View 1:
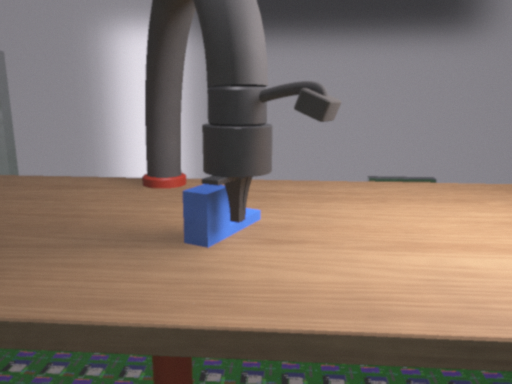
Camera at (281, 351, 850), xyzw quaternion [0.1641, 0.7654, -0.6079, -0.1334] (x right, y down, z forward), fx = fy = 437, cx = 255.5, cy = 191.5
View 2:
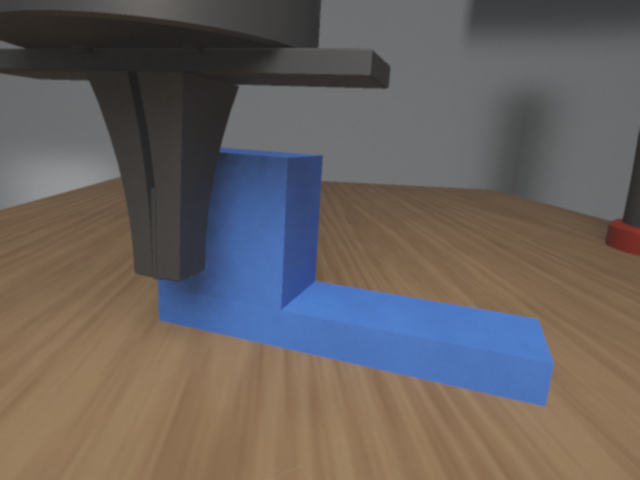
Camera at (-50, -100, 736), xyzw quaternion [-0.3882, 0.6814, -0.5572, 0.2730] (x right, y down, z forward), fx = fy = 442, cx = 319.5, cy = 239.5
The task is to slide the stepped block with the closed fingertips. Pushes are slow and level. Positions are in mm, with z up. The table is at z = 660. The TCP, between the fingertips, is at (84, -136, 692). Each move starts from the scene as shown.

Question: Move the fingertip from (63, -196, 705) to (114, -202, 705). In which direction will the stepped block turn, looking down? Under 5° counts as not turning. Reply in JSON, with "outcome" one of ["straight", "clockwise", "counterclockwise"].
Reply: {"outcome": "counterclockwise"}

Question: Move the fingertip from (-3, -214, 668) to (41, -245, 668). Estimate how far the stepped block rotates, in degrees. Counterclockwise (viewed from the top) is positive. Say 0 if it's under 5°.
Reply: 22

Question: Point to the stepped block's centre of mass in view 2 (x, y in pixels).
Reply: (282, 260)

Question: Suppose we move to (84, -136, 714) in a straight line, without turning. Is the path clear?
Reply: Yes

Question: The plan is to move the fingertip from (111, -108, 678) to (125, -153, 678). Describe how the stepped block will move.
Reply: It slides, and turns clockwise by about 15° (seen from above).

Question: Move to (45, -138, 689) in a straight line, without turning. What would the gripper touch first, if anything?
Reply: Nothing

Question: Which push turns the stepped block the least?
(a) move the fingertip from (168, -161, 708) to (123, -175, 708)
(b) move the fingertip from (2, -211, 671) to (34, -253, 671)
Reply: (a)

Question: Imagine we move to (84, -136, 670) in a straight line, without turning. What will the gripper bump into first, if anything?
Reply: Nothing
